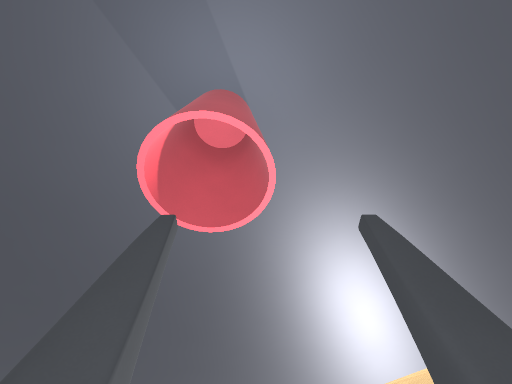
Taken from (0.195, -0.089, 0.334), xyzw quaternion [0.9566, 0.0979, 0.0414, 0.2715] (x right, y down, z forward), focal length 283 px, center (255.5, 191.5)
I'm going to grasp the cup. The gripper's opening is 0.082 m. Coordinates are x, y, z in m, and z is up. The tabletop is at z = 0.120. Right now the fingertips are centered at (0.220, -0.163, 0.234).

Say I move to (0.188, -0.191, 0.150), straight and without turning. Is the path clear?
No
